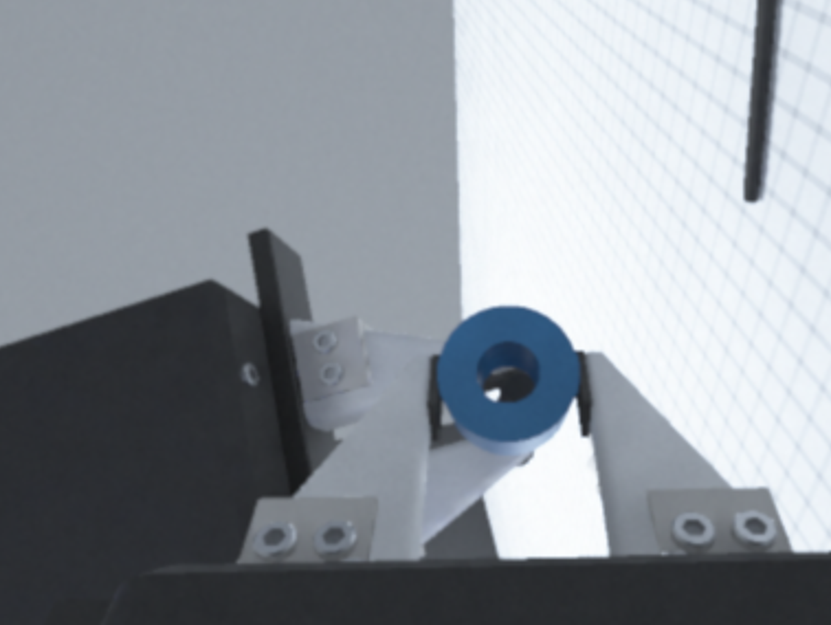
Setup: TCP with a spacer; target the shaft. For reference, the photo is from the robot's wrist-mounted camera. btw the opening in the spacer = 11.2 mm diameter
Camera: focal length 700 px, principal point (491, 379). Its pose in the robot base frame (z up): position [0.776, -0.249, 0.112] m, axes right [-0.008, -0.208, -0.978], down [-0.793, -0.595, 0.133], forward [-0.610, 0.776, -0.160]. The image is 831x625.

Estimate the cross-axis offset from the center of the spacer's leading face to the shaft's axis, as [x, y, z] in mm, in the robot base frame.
[1.9, 1.7, -2.8]
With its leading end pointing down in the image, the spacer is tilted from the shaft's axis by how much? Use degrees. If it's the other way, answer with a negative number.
0
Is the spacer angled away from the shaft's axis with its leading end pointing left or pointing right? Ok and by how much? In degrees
0 degrees
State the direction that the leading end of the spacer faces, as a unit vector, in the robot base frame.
[-0.77, 0.61, -0.15]
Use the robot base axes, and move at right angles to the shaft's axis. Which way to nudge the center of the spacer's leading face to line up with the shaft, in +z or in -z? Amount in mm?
2.8 mm -z
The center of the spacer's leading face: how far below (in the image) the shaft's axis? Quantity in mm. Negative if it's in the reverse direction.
2.9
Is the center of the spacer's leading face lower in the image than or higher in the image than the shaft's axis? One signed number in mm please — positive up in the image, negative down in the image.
-2.9
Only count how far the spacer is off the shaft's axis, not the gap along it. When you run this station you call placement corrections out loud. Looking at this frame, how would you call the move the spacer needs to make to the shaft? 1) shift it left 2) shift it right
2
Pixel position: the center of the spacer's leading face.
(509, 393)
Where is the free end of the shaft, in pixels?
(520, 388)
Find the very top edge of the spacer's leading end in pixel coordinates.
(508, 334)
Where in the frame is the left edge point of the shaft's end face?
(504, 388)
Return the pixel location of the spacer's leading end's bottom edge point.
(509, 455)
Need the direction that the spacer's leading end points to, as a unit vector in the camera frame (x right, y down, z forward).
[0.03, 0.23, 0.97]
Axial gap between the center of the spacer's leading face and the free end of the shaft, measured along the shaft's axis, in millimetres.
Can't tell exactly when looking along the axis: probably 0 to 13 mm. A side view would settle it.
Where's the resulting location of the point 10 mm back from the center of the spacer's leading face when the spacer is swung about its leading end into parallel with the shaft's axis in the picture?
(508, 382)
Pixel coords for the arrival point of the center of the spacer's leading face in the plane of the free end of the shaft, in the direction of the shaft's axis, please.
(509, 401)
